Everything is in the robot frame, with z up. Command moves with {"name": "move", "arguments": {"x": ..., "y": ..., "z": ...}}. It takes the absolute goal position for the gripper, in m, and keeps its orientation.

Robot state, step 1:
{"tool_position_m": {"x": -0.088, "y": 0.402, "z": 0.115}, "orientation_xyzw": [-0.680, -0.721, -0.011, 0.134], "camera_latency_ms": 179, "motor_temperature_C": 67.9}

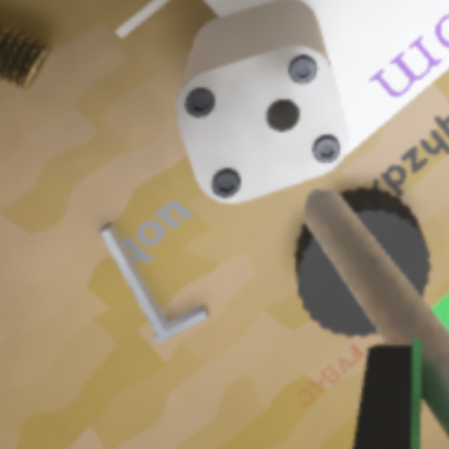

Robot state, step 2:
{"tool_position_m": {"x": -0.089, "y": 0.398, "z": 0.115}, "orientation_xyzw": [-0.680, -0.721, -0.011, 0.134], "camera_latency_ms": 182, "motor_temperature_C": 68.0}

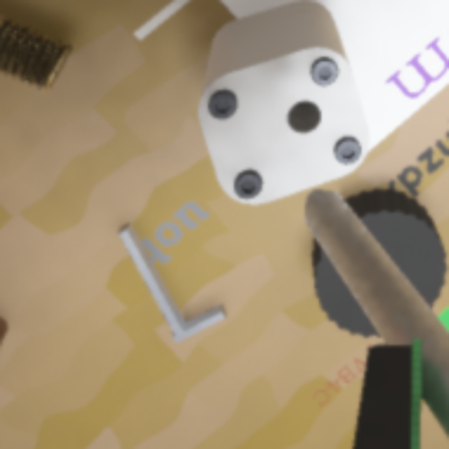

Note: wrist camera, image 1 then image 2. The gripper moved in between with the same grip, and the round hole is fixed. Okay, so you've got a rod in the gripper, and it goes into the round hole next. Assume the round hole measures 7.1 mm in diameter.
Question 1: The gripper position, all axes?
{"x": -0.089, "y": 0.398, "z": 0.115}
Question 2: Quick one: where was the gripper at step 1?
{"x": -0.088, "y": 0.402, "z": 0.115}
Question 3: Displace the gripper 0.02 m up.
{"name": "move", "arguments": {"x": -0.089, "y": 0.398, "z": 0.135}}
